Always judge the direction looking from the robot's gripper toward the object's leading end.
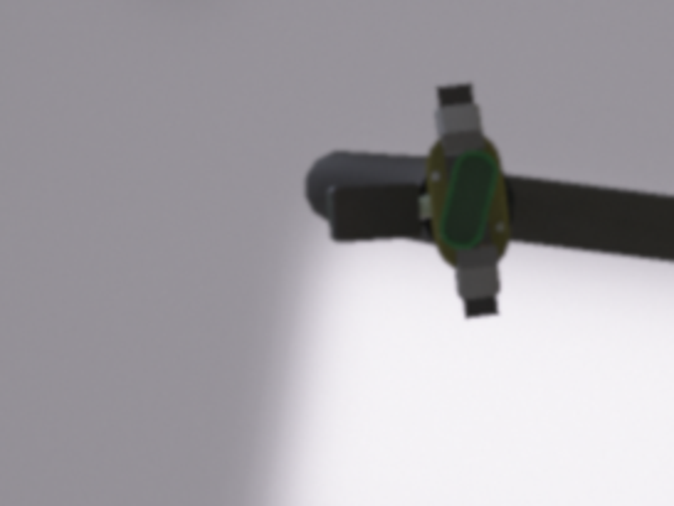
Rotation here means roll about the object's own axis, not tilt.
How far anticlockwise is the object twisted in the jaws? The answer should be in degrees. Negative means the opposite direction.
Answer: +21
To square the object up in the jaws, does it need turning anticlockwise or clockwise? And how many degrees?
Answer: 21 deg clockwise
